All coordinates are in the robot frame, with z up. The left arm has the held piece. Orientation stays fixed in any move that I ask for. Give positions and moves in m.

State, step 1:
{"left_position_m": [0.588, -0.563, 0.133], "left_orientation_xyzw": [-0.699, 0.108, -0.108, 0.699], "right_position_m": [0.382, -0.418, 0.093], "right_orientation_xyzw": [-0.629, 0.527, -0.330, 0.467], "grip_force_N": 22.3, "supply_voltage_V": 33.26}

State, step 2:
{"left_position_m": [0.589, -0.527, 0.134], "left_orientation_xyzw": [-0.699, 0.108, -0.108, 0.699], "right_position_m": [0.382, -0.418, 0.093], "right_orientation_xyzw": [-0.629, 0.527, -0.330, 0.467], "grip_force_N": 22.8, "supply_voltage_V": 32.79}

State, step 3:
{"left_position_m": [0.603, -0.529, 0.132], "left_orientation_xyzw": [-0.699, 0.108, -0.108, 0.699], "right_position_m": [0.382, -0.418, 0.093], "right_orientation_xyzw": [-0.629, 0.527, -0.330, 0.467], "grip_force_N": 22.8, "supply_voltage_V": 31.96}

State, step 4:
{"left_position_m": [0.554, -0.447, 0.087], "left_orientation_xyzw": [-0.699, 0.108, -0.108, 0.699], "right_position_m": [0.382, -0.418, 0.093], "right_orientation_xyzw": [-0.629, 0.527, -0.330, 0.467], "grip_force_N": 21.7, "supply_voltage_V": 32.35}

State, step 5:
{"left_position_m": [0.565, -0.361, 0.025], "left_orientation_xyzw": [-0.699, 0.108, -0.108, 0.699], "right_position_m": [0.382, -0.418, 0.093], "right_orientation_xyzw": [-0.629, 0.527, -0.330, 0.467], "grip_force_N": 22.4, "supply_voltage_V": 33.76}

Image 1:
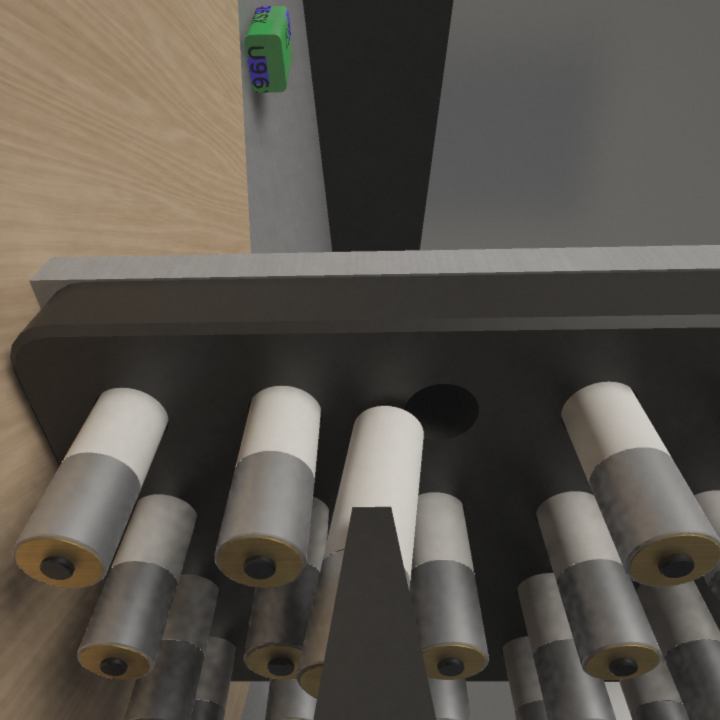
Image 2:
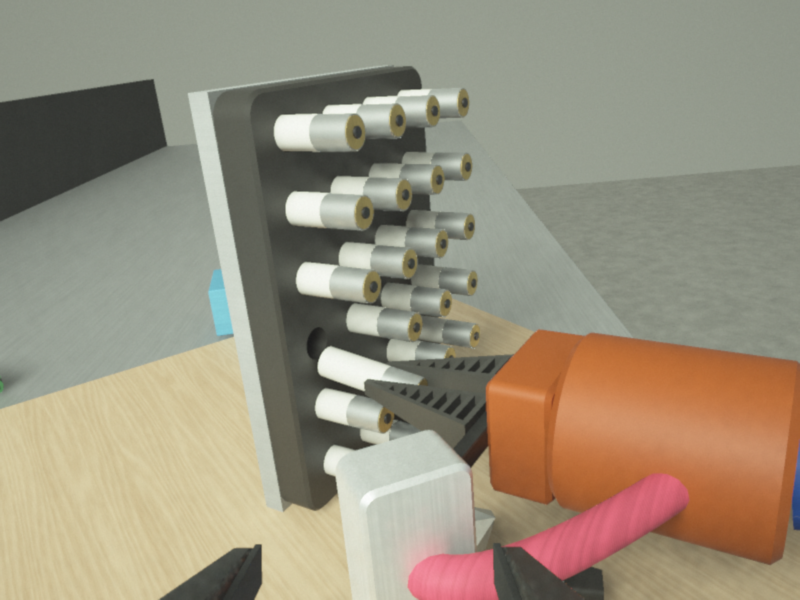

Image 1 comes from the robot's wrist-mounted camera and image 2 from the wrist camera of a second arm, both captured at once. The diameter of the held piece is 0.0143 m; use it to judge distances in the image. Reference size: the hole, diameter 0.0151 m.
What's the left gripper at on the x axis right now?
0.565

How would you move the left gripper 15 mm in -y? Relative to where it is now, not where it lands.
[0.000, -0.015, 0.000]
